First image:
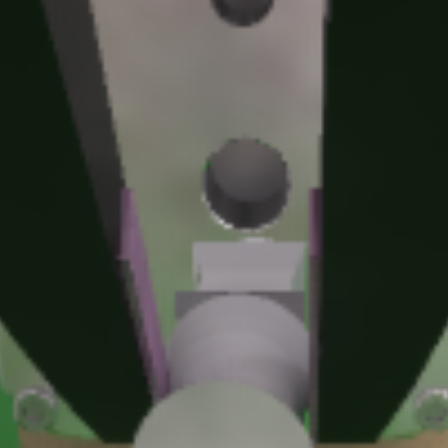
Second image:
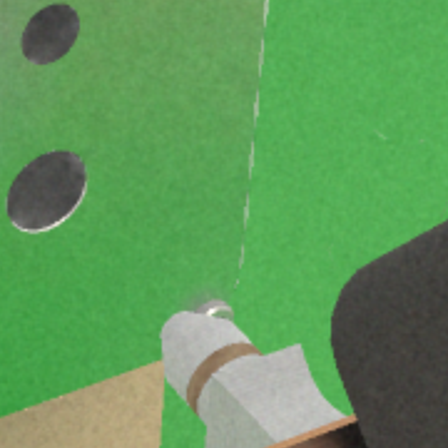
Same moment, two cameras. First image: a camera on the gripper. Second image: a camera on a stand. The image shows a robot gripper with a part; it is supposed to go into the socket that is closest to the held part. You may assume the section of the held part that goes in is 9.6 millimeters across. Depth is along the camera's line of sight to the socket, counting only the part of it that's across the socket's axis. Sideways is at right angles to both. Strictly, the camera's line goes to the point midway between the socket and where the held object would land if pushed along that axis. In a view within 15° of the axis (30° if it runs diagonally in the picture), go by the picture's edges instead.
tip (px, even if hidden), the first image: [259, 271]
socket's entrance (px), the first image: [246, 185]
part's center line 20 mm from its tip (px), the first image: [248, 331]
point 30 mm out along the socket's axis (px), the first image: [235, 248]
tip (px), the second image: [178, 328]
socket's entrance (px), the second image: [47, 191]
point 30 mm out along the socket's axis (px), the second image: [182, 330]
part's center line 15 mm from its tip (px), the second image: [249, 406]
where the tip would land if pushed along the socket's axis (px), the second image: [63, 209]
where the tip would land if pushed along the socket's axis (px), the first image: [265, 214]

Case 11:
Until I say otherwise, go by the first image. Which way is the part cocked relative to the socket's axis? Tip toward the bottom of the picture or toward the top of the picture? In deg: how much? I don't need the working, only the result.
1 degree up

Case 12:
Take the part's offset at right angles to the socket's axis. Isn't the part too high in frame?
No

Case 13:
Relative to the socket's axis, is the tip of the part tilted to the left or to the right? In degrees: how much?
1 degree right

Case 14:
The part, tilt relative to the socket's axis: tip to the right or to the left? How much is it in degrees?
1 degree right

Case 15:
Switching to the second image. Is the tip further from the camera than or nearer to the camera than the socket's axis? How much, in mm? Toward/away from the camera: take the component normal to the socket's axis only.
4 mm further
